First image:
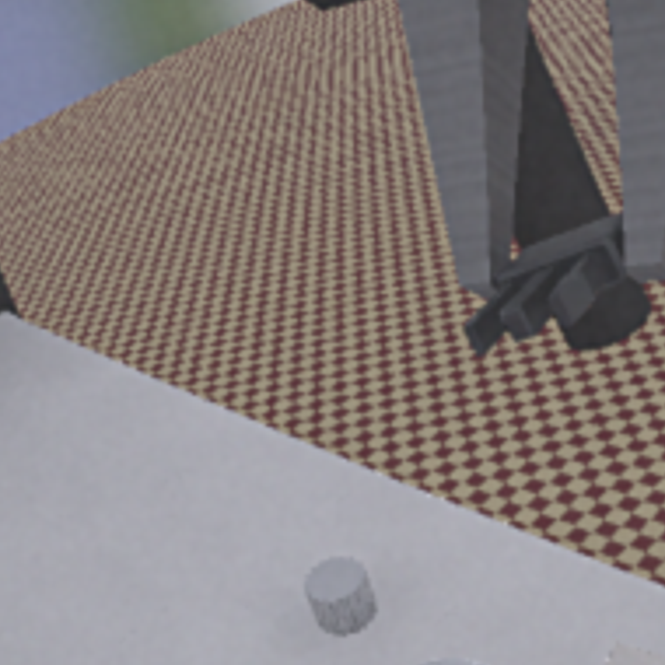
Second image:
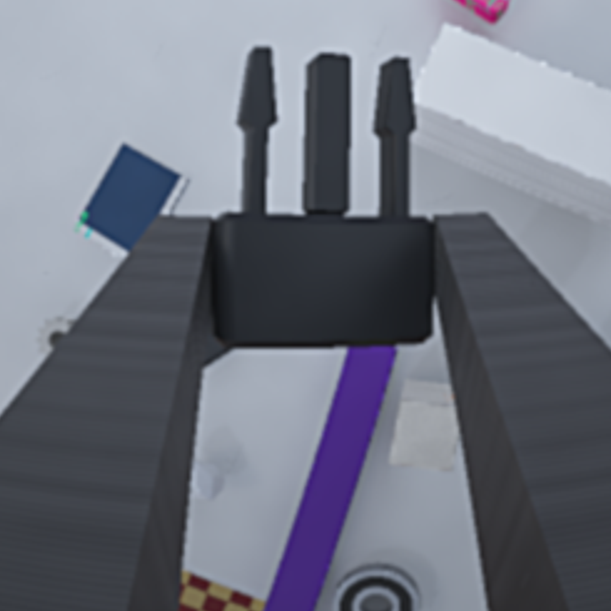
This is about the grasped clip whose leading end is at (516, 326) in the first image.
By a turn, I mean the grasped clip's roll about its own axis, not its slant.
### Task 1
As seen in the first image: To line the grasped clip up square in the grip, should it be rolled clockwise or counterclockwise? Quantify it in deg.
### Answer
clockwise, 13.3 degrees
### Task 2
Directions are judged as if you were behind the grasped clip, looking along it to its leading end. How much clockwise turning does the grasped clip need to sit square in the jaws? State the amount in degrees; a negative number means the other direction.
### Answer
-13.3
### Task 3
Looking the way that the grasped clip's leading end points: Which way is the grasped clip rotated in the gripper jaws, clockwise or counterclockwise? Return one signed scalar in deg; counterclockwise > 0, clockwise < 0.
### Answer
-13.3
